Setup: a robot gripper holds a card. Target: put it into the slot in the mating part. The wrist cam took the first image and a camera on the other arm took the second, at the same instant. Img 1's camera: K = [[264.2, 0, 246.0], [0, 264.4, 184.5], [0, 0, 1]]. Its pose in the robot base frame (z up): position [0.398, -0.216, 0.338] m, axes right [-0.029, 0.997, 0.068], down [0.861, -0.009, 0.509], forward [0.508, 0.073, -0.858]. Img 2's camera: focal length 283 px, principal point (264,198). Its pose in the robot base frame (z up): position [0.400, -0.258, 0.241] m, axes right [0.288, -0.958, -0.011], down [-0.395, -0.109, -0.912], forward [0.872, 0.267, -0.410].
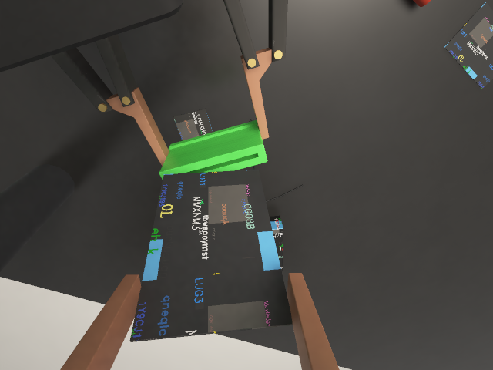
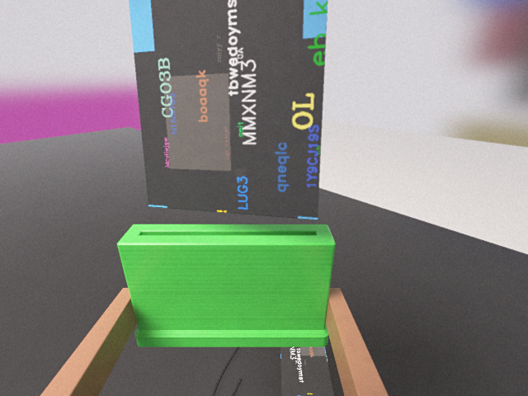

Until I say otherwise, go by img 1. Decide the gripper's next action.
Swing the card's rear end 5° left and 10° to the near side, pivoting on its tip. Twist it 15° counterclockwise, as seen from its rear end. Move the card 0.0008 m to the far side. Then slide it straight in.
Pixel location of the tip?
(212,172)
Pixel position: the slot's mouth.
(213,167)
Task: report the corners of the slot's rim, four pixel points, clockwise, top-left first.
(168,177), (257,153), (258,157), (170,180)
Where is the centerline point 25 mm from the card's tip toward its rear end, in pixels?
(212,203)
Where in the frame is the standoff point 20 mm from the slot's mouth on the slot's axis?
(211,184)
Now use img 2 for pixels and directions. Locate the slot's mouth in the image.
(228,233)
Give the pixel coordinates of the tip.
(226,212)
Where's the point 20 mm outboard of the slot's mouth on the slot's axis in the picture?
(224,172)
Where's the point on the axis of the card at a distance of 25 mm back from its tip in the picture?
(224,126)
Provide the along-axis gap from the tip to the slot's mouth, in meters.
0.0077
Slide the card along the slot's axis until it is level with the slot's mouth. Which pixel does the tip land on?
(228,234)
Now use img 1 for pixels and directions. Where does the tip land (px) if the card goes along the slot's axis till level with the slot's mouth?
(212,166)
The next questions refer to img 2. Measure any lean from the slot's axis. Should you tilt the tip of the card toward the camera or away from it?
away
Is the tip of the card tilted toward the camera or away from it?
toward
